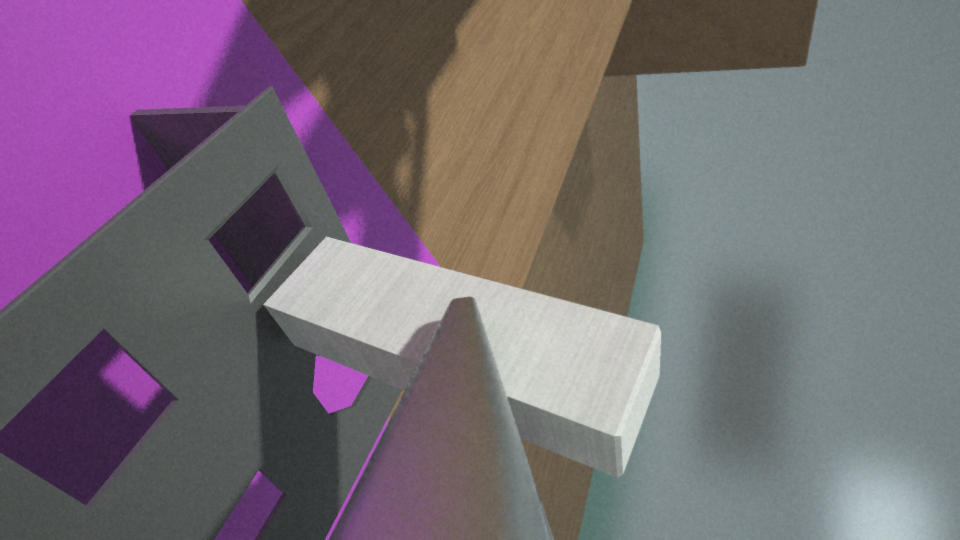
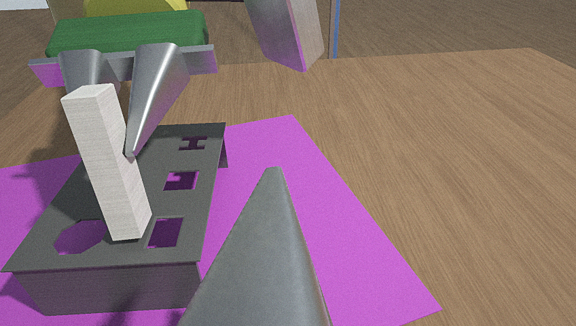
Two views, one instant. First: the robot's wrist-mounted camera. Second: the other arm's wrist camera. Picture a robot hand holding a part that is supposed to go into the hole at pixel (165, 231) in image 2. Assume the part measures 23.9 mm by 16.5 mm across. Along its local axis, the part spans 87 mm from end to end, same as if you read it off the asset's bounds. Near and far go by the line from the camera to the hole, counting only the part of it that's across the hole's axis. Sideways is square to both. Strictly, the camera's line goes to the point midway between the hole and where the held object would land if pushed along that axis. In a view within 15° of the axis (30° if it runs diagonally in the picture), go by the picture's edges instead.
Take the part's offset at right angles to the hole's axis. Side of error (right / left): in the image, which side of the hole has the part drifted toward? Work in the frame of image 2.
Left

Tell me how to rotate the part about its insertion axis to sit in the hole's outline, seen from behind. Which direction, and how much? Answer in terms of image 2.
Clockwise, 2 degrees

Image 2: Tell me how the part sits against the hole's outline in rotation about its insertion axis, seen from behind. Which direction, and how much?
Counterclockwise, 2 degrees

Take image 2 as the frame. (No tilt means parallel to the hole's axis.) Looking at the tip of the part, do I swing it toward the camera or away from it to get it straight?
Away

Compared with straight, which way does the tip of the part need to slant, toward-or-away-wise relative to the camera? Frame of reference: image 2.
Away from the camera
